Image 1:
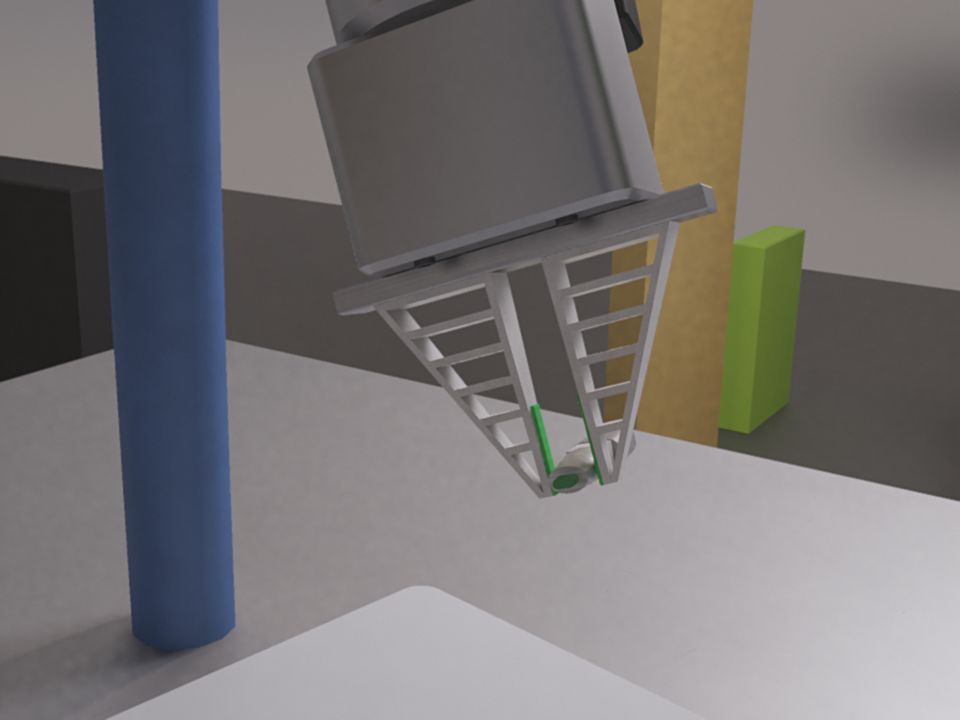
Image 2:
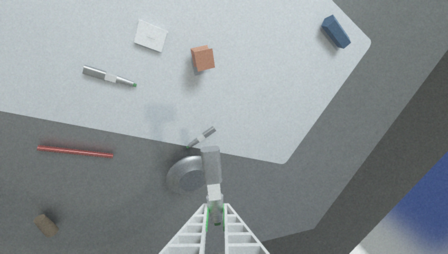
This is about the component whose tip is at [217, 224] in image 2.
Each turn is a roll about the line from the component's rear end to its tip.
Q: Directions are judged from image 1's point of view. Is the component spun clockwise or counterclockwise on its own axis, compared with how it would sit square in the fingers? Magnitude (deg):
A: 5° clockwise
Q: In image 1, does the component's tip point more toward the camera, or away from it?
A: toward
